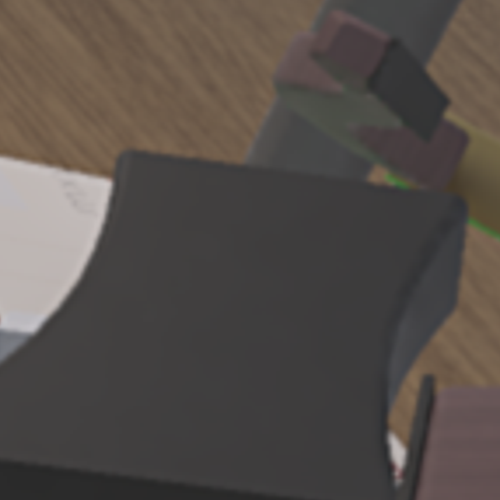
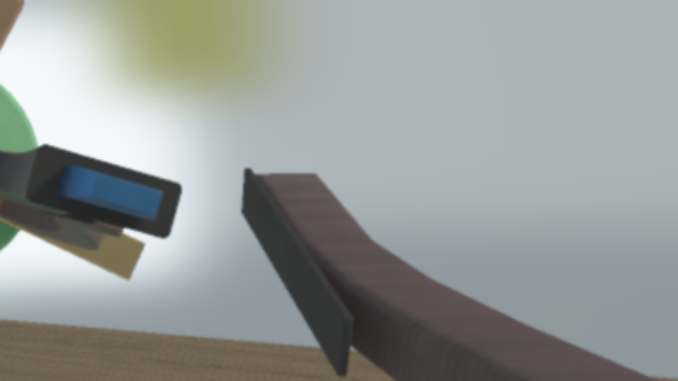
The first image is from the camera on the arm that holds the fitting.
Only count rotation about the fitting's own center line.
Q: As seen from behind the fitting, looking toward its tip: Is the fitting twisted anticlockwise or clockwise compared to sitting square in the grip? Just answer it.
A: Clockwise
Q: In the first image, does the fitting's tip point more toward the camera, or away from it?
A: Away
